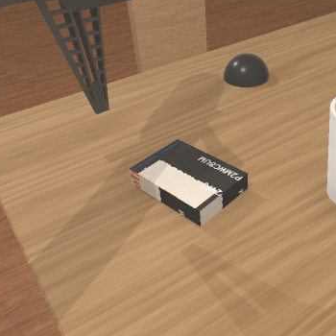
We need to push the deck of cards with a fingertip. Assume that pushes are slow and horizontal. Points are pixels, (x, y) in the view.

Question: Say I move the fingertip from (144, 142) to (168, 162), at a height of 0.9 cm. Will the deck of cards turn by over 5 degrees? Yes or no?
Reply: No
